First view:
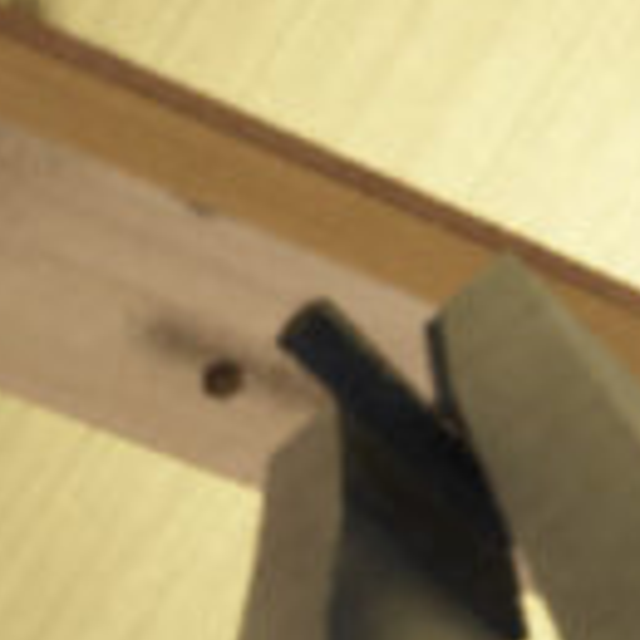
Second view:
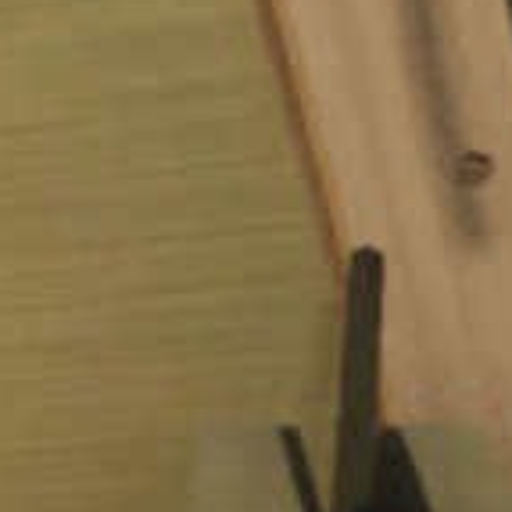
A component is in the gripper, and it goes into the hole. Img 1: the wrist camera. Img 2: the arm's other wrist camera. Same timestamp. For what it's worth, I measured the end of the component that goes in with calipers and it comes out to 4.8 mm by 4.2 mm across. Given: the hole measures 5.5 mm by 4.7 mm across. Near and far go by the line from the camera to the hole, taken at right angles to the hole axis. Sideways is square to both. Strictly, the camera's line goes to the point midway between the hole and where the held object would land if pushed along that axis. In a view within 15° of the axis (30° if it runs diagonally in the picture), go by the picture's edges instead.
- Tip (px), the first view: (319, 317)
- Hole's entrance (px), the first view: (223, 380)
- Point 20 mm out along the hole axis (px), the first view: (246, 472)
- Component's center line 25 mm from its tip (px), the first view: (378, 380)
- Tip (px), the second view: (367, 260)
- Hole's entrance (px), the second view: (475, 169)
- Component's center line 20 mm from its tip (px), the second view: (361, 352)
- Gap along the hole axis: 16.5 mm
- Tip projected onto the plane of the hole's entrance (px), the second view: (343, 206)
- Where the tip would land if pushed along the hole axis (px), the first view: (295, 248)

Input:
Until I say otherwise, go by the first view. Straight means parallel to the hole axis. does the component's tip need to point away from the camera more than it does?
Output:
no

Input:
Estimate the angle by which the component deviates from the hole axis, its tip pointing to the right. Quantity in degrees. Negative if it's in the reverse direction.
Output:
-7

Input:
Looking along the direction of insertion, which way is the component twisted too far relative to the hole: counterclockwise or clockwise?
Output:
clockwise

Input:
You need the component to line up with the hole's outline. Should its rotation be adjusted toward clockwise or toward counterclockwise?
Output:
It should be adjusted toward counterclockwise.

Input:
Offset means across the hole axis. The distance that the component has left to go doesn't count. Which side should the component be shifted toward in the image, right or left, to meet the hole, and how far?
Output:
Left, 11.7 mm

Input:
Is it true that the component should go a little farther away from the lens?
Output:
Yes

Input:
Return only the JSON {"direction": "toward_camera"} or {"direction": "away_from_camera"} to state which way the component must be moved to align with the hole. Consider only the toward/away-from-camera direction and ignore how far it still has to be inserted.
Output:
{"direction": "away_from_camera"}
